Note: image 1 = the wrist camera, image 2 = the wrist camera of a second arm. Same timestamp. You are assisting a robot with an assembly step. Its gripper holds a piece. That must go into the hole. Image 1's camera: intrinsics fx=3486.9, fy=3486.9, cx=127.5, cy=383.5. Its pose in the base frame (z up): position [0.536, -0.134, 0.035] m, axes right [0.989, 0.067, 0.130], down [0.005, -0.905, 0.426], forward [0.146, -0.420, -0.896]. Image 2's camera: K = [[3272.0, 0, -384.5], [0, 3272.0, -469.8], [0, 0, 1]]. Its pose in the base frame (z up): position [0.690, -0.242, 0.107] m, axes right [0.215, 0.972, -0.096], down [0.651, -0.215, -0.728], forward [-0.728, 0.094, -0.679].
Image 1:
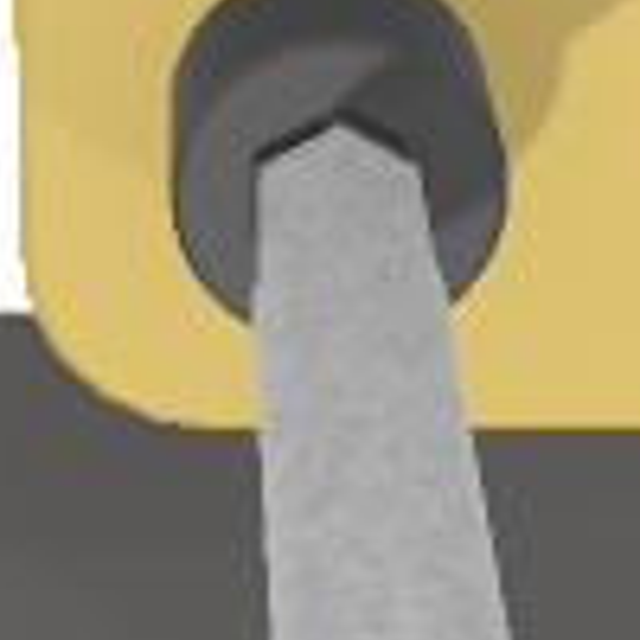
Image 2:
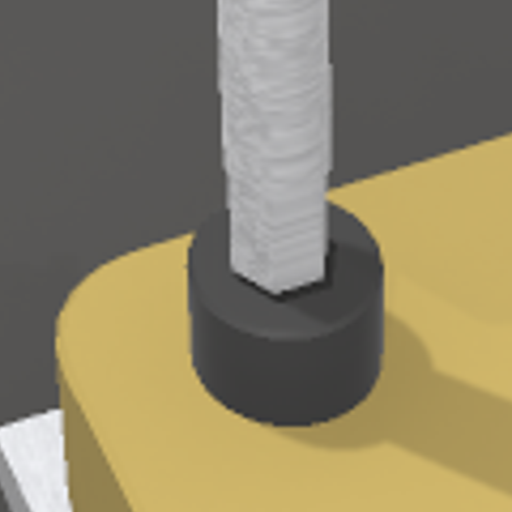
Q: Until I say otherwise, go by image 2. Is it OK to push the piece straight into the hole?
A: Yes. It's lined up and straight, so slide it straight in.
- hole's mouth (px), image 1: x=340, y=197
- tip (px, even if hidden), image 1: x=337, y=205
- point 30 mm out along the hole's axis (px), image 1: x=387, y=549
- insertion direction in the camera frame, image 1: [0.00, -0.43, 0.90]
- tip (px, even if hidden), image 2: x=279, y=258
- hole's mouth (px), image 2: x=284, y=260
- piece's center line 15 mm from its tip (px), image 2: x=275, y=109
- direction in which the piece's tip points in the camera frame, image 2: [0.13, 0.81, 0.57]
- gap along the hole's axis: 0.2 mm
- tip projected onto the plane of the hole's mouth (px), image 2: x=279, y=259
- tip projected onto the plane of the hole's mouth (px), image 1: x=336, y=204
